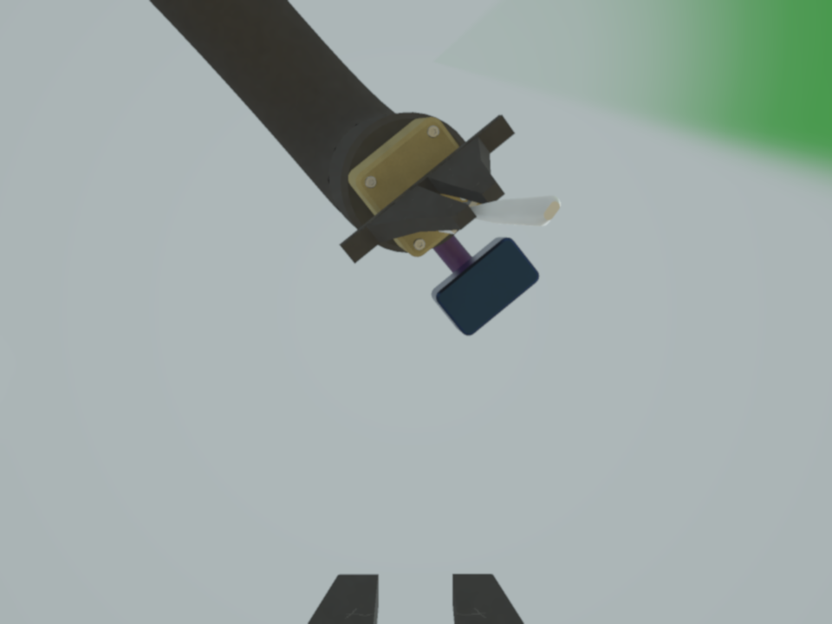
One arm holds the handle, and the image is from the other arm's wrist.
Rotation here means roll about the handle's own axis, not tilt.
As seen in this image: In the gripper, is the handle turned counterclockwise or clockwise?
Counterclockwise
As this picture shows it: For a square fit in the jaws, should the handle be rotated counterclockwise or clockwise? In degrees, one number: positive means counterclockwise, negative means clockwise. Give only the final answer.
-14.5
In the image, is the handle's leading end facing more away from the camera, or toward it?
Toward
